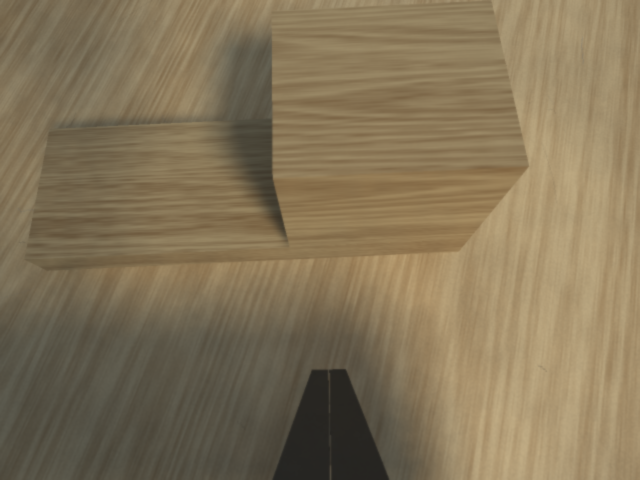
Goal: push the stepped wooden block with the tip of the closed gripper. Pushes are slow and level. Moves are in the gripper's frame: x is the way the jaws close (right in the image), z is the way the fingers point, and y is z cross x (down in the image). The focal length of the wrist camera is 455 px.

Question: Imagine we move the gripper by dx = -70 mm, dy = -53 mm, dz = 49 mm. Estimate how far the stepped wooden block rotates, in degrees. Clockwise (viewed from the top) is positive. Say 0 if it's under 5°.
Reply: 20
